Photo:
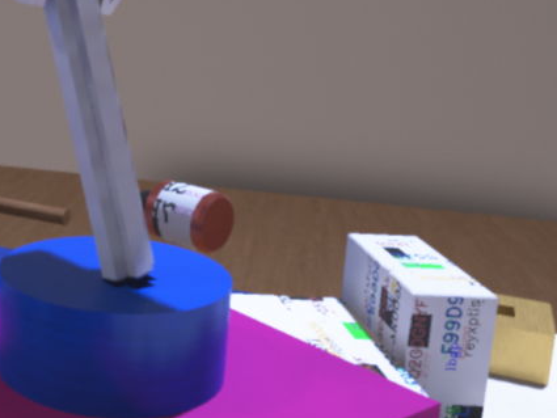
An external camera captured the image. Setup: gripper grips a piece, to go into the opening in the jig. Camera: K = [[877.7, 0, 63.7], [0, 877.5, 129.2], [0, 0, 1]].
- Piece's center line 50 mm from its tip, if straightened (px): (142, 55)
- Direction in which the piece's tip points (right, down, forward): [0.21, 0.97, 0.11]
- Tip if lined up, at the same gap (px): (129, 273)
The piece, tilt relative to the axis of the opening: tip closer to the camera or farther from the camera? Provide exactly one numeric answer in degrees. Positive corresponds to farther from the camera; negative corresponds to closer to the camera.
-2
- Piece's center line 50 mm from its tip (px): (83, 59)
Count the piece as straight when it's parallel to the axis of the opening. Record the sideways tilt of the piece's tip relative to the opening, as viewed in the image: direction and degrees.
Right, 15°
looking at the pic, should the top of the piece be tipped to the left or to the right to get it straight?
right
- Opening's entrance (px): (129, 279)
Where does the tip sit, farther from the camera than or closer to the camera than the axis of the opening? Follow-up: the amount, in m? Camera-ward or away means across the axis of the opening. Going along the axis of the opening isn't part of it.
0.0000 m
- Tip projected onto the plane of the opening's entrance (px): (129, 279)
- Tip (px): (129, 273)
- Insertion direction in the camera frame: [-0.05, 0.98, 0.17]
